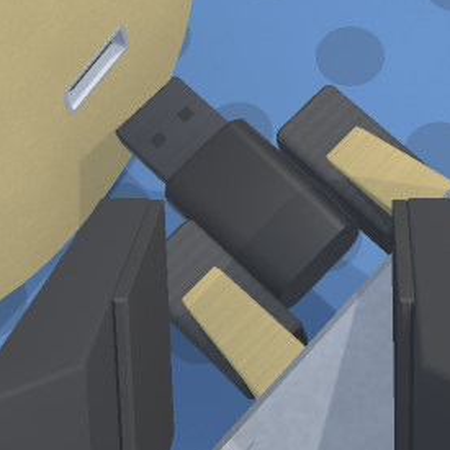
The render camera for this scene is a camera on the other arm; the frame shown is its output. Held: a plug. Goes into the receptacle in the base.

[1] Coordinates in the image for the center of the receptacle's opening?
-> (96, 69)
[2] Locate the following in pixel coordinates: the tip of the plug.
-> (148, 108)
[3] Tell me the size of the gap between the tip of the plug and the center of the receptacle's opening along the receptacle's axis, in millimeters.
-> 9 mm
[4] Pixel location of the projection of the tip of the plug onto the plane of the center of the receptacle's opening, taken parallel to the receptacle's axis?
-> (100, 80)
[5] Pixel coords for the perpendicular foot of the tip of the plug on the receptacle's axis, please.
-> (145, 98)
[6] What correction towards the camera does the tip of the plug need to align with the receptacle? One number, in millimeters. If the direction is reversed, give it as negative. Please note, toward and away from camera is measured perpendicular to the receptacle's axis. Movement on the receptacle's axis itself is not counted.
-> 3
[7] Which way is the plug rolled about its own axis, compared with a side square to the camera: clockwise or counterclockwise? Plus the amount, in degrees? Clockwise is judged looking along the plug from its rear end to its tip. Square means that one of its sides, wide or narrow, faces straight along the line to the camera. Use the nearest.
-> Clockwise, 9 degrees
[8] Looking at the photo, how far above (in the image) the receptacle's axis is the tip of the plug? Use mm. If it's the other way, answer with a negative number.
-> -1
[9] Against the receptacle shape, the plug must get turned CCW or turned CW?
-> CW
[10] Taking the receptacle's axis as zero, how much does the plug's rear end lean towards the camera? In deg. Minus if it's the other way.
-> 4
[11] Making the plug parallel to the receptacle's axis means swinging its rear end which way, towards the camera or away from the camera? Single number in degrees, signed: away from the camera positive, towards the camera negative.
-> 4
